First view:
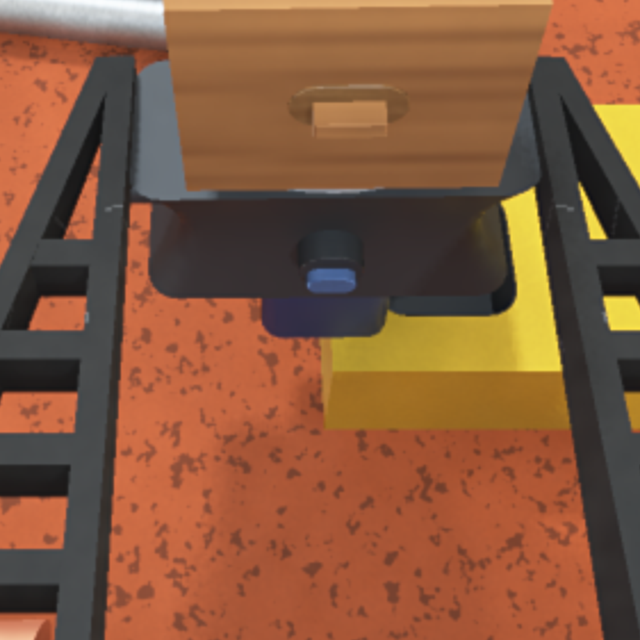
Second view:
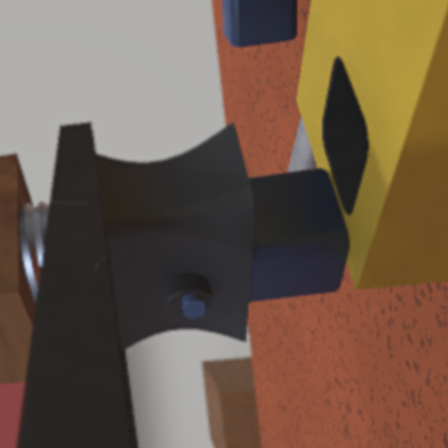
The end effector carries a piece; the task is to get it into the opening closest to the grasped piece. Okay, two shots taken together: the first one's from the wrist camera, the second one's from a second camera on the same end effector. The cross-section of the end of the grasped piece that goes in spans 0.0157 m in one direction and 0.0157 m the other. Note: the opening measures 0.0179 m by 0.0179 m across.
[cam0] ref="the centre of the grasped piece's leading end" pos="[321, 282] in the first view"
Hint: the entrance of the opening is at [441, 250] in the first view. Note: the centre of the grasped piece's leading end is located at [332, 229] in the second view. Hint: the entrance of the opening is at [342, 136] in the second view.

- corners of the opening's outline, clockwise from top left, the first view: [369, 191], [500, 191], [518, 313], [377, 313]
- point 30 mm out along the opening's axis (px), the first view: [477, 124]
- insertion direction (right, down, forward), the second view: [0.99, -0.11, -0.12]
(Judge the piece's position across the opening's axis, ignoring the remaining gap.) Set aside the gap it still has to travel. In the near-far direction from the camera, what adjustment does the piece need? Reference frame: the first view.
Move it farther from the camera.
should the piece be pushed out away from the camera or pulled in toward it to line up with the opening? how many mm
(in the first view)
pushed out away from the camera, 8.7 mm
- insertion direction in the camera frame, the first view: [0.00, 0.59, 0.81]
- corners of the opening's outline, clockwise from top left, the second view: [336, 47], [371, 139], [348, 223], [319, 134]
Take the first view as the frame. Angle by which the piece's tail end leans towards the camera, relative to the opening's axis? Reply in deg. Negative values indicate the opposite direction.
1
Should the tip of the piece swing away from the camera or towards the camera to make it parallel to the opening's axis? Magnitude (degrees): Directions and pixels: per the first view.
towards, 1°
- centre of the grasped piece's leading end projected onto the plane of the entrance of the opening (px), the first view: [321, 284]
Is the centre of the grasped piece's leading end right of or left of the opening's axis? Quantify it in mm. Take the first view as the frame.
left, 14.3 mm
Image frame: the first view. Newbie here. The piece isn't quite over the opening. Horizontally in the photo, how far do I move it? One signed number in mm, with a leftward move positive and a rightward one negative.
-14.3 mm
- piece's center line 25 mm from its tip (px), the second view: [172, 250]
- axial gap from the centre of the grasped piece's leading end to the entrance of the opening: 0.4 mm
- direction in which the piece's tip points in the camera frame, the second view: [0.98, -0.13, -0.14]
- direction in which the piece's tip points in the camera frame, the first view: [0.03, 0.57, 0.82]
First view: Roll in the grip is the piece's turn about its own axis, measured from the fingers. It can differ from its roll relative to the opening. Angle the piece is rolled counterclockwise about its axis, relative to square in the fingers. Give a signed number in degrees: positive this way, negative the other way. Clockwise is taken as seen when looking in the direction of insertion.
0
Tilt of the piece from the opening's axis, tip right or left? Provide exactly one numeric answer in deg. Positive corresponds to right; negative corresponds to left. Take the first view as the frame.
1
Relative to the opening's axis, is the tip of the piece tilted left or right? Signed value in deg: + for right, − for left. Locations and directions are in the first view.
1
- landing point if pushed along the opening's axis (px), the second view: [334, 229]
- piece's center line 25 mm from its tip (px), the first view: [327, 185]
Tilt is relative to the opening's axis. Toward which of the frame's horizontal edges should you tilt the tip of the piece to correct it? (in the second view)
Toward the bottom edge
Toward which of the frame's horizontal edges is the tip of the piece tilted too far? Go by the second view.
Toward the top edge
